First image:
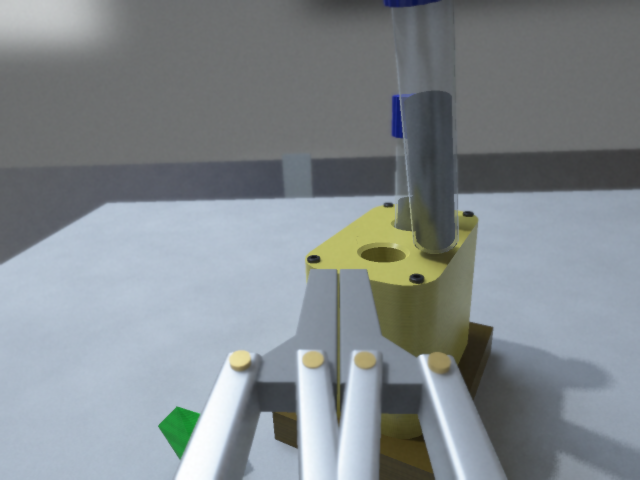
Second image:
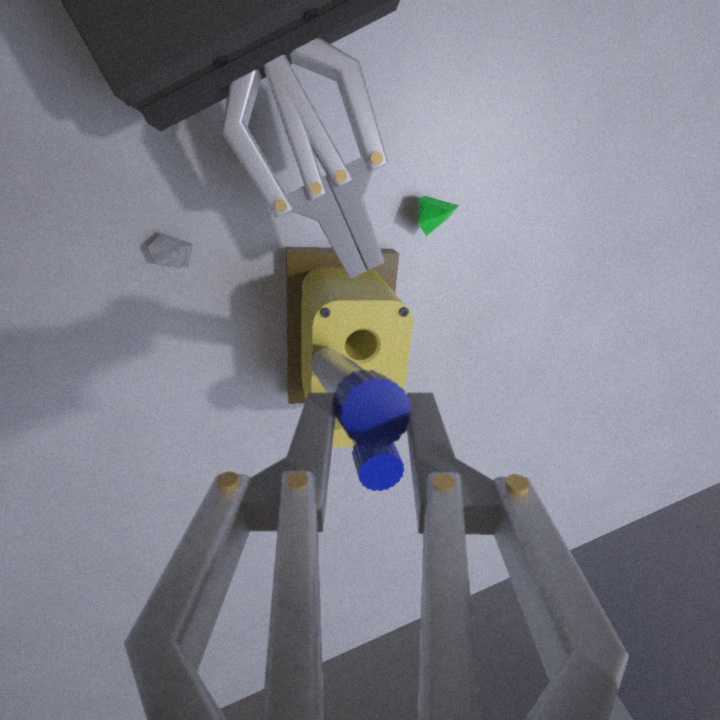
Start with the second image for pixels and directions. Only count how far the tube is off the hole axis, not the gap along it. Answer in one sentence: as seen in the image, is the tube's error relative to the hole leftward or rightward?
Its error is leftward.

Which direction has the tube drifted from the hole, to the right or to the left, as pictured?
It has drifted to the left.

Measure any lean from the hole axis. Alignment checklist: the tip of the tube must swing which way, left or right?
right

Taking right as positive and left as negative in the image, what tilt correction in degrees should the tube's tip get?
7°

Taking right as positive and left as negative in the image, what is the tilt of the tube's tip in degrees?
-7°

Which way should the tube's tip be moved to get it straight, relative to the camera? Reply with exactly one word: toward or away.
toward

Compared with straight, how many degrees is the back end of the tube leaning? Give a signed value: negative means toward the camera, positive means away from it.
-17°

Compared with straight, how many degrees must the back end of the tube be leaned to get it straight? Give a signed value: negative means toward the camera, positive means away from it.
+17°
